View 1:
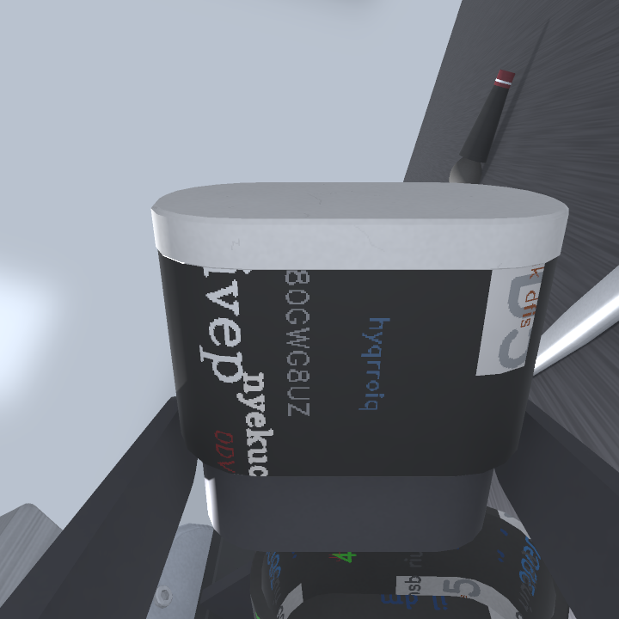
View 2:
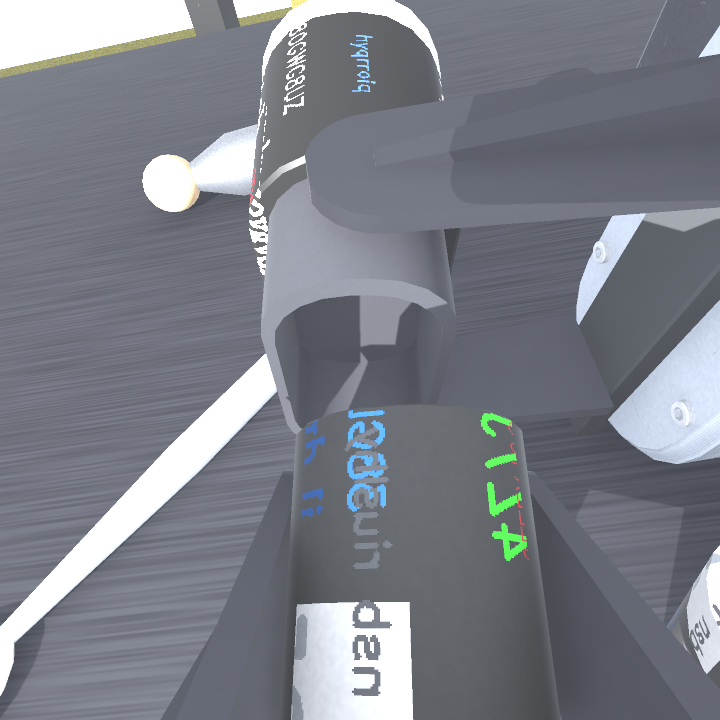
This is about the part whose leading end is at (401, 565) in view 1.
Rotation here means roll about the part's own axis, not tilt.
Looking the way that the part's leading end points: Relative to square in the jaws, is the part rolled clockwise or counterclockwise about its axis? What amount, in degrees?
4 degrees counterclockwise
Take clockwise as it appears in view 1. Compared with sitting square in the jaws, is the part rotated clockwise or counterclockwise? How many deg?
4 degrees clockwise
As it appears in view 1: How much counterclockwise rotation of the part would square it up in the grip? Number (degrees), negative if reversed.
4
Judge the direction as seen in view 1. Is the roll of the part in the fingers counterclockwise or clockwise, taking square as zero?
clockwise
